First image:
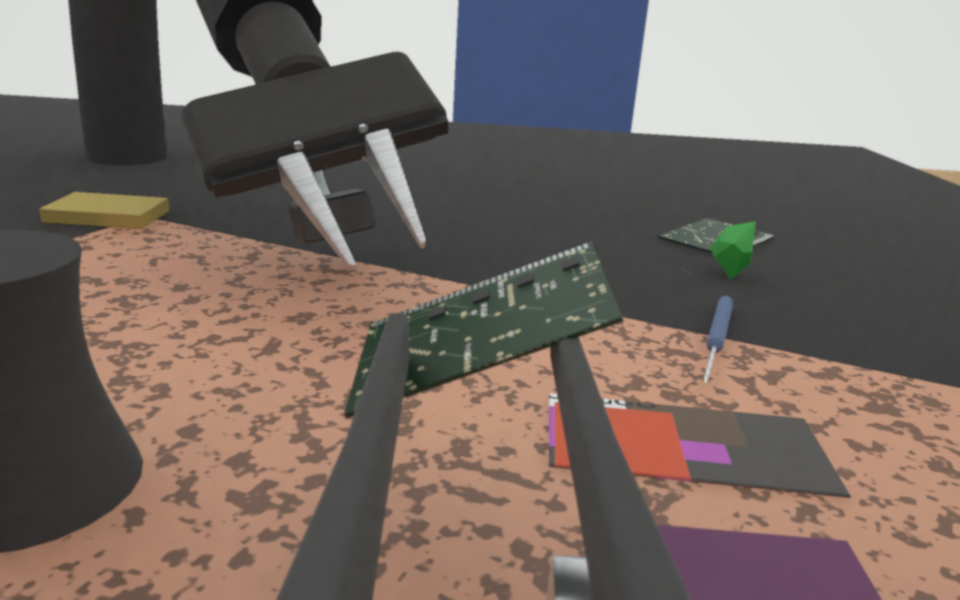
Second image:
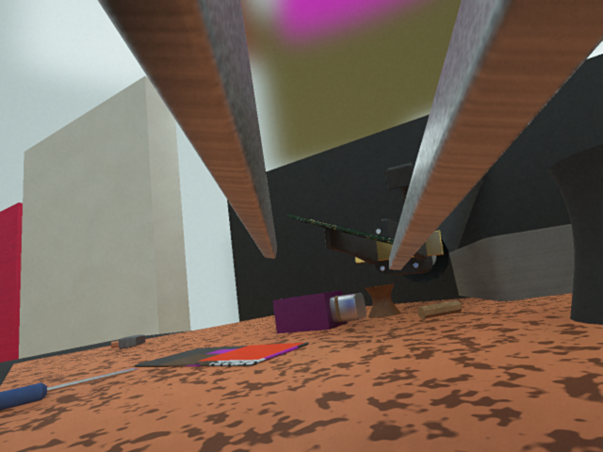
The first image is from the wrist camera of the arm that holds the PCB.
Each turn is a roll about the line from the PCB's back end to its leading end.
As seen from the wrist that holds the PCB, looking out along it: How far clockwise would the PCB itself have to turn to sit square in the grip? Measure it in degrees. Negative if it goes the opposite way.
21
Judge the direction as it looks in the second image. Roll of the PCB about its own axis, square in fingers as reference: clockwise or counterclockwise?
clockwise
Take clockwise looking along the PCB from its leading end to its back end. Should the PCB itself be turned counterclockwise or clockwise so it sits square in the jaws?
counterclockwise
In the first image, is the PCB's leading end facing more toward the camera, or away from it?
away
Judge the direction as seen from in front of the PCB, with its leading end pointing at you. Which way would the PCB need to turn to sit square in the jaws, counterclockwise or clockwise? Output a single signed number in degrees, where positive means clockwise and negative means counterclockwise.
-21
